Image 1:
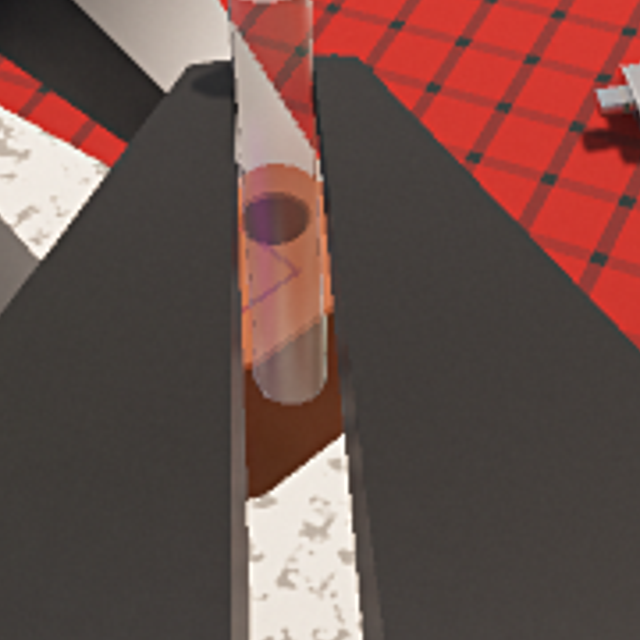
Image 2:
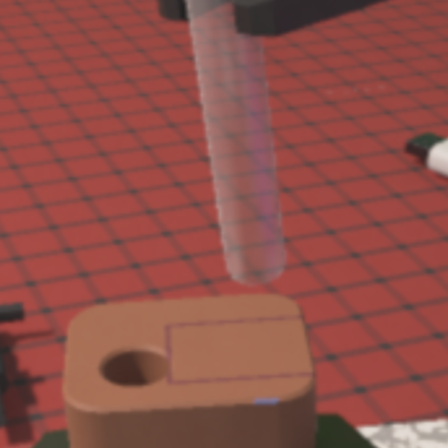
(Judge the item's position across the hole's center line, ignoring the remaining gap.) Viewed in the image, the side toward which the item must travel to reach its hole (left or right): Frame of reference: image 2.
Left
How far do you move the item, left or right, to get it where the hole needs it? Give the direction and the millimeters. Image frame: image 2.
17 mm left
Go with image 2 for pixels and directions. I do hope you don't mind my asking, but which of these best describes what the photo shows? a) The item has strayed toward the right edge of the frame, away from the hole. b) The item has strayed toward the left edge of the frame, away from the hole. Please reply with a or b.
a
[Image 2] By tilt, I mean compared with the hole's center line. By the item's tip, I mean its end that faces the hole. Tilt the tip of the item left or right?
Left
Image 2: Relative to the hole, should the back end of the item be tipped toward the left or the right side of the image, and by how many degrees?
Toward the right side, 5.5 degrees
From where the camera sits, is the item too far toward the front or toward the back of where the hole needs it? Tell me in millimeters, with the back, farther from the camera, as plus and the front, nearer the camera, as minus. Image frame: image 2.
+22 mm
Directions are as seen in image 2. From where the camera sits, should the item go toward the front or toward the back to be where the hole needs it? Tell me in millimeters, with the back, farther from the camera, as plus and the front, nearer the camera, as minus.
-22 mm
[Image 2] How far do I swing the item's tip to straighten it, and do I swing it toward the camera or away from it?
6.8°, toward the camera
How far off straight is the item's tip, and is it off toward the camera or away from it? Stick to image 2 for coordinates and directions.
6.8°, away from the camera
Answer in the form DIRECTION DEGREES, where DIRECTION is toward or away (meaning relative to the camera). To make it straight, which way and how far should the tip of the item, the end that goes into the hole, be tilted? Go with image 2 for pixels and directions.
toward 6.8
